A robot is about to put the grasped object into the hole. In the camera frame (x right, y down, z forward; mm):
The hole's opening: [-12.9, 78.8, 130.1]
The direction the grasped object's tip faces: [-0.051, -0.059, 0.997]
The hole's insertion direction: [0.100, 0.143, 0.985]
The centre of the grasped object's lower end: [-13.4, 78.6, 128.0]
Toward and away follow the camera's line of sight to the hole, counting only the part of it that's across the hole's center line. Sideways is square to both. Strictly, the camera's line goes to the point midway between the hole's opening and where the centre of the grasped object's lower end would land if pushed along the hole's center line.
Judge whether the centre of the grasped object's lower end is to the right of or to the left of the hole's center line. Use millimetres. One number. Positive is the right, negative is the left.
0
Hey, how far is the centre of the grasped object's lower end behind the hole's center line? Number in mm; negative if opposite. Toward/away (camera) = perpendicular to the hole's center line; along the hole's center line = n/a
0
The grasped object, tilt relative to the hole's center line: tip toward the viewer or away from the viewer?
Toward
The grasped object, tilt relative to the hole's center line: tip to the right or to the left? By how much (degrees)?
12.6° left
